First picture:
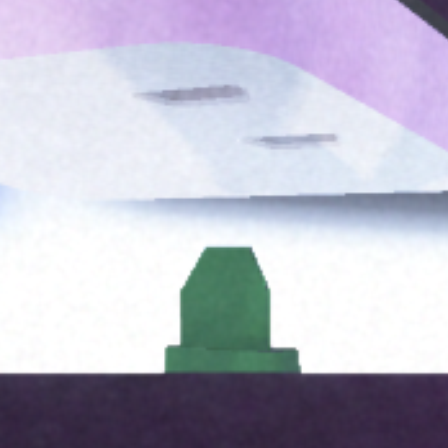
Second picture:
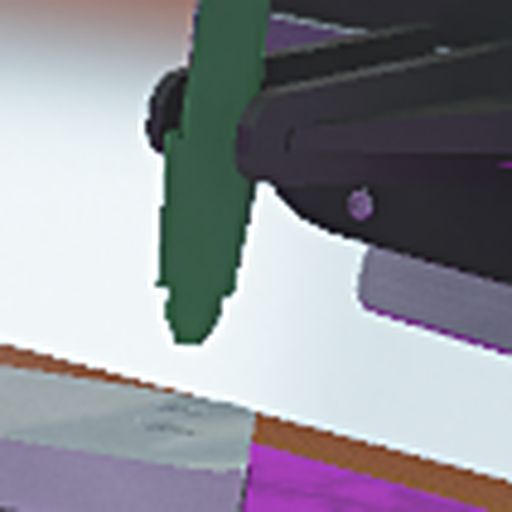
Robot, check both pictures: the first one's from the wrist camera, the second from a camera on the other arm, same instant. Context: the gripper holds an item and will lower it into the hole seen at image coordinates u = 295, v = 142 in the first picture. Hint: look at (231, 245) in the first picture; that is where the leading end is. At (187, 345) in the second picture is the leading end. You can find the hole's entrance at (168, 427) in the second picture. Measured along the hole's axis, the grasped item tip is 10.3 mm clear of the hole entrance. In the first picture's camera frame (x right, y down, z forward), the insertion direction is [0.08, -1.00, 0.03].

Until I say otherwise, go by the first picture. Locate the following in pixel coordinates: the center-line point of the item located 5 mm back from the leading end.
(231, 309)
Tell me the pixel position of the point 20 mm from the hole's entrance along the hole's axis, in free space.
(277, 376)
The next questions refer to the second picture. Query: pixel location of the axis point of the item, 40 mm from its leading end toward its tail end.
(229, 47)
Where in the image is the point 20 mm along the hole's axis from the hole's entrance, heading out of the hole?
(190, 282)
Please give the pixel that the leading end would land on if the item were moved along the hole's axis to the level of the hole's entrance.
(176, 416)
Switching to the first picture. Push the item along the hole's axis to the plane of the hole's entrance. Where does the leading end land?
(241, 116)
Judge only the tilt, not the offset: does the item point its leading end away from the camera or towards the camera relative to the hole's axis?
Towards
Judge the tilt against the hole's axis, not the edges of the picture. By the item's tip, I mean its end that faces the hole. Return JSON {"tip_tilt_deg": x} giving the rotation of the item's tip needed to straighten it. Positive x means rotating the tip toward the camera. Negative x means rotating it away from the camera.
{"tip_tilt_deg": -7}
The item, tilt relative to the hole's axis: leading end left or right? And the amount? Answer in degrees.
Left, 4 degrees
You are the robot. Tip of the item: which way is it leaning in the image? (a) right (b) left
b
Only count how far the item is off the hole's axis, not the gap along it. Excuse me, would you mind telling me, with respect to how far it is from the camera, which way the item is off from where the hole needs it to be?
Too near the camera
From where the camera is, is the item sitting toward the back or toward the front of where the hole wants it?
front
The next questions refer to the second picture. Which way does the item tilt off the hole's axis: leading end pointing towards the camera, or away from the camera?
Away
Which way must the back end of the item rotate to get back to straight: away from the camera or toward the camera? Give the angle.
Away from the camera, 9°
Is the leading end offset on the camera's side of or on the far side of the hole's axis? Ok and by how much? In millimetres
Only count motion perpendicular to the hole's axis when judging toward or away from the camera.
Far side, 9.1 mm
